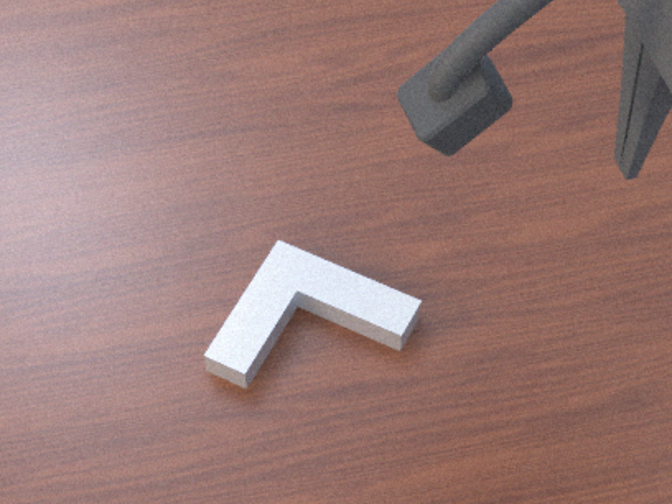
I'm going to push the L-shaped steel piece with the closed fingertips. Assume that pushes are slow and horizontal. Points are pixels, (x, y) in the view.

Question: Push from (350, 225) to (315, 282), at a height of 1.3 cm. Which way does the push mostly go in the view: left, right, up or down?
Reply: down

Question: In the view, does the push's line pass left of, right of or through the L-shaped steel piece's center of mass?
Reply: Through it

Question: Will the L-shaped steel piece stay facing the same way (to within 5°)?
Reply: Yes
